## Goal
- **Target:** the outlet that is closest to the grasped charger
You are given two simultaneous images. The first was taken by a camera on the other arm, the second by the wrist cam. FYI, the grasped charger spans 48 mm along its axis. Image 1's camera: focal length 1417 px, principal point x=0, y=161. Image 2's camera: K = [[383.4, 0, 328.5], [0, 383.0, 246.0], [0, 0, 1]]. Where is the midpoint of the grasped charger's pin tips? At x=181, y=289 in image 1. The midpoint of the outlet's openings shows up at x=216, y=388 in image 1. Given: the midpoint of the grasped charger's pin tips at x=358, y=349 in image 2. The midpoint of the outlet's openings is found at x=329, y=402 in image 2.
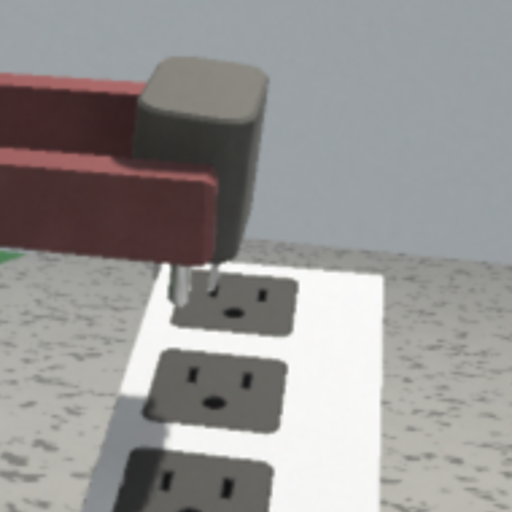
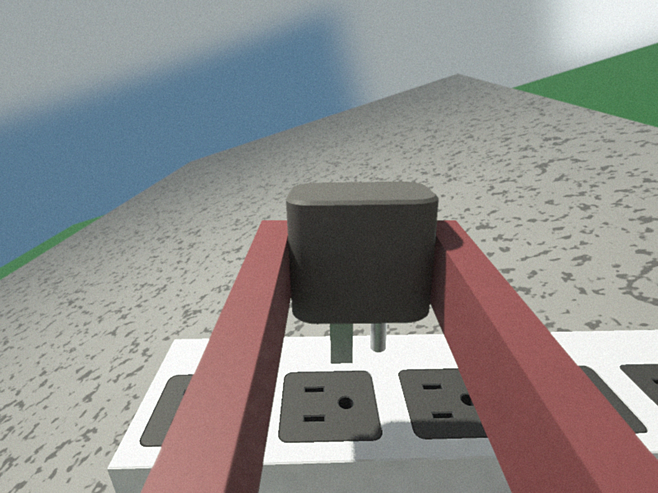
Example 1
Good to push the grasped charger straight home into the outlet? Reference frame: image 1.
No. Tilt the grasped charger's tail end 4.8° left, pivoting on its tip. Shift the grasped charger 8.6 mm right and 7.5 mm farther from the camera. Then guide it straight in.
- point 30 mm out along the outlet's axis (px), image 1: x=220, y=273
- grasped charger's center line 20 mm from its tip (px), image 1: x=191, y=207
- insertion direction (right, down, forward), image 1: [0.03, 0.92, 0.39]
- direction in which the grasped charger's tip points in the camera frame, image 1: [-0.05, 0.92, 0.39]
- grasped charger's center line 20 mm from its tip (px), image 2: x=358, y=288
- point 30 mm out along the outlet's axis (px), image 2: x=329, y=332
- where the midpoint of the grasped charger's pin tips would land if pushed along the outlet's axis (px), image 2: x=355, y=420
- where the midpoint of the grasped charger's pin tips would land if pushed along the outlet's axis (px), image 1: x=178, y=404
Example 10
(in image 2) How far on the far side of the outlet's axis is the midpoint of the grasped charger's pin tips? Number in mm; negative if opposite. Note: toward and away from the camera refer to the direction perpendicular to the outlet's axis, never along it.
-7.1
